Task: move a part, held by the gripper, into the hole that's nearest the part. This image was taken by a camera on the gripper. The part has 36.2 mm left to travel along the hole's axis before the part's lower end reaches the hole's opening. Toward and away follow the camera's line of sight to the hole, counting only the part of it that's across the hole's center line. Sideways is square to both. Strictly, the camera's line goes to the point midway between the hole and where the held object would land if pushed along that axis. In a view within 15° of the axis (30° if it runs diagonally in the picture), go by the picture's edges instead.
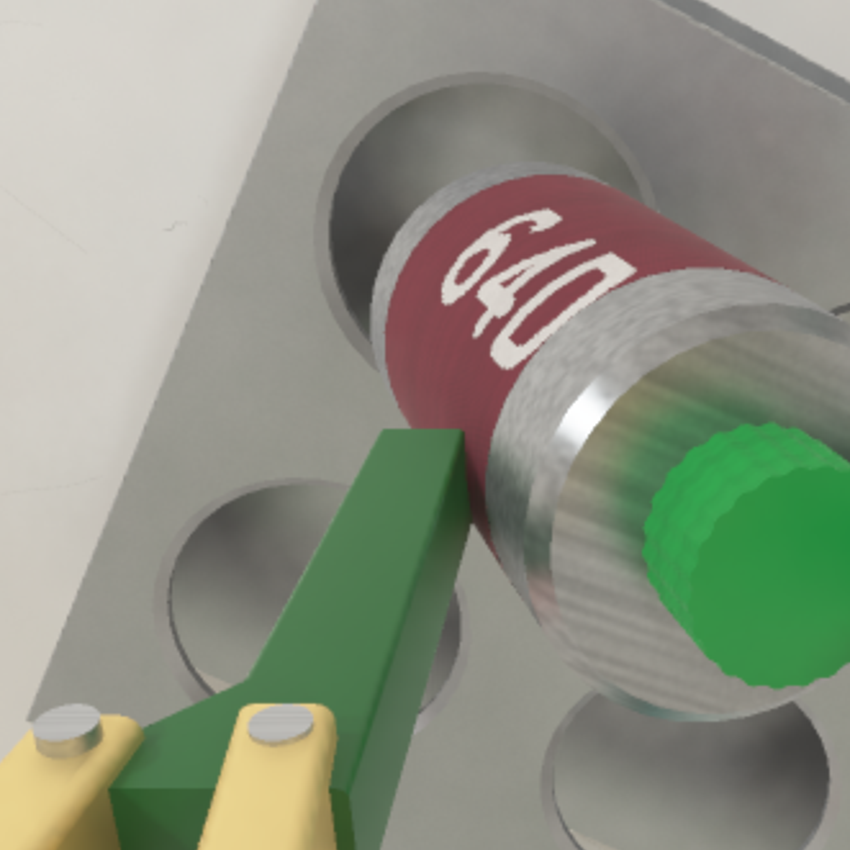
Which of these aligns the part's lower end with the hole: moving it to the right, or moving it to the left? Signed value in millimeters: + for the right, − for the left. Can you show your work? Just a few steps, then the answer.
Leading end at [522, 314], hole at [489, 252]
Gap along the axis ≈ 36.2 mm
Pushed straight in, it lands at [545, 252]
Its miss has a component of 51.6 px to the right
Scale that way ≈ 6.24 px/mm
Offset = 51.6 / 6.24 = 8.3 mm
=> -8.3
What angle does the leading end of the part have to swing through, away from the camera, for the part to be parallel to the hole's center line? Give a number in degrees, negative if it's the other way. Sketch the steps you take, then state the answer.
Leading end at [522, 314]
50 mm back along its center line: [638, 425]
If it were straight, that would be at [476, 439]
The difference has a component of 68.2 px nearer to the camera
At about 8.3 px/mm, that's 68.2 / 8.3 = 8.2 mm
Its rear end leans asin(8.2 / 50) = 9° that way, so its leading end points further from the camera
=> -9
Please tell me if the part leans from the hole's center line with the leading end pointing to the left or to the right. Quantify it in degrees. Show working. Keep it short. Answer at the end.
Leading end at [522, 314]
50 mm back along its center line: [638, 425]
If it were straight, that would be at [476, 439]
The difference has a component of 142.9 px to the right
At about 8.9 px/mm, that's 142.9 / 8.9 = 16.1 mm
Its rear end leans asin(16.1 / 50) = 19° that way, so its leading end points to the left
=> Left, 19 degrees
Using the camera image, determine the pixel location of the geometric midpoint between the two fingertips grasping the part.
[695, 478]
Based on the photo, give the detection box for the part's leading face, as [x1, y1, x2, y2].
[382, 174, 653, 446]
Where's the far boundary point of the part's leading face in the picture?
[474, 441]
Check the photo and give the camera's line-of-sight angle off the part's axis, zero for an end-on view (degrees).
21 degrees
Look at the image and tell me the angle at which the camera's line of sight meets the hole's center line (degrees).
16 degrees
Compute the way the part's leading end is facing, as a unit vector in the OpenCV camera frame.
[-0.36, -0.36, 0.86]
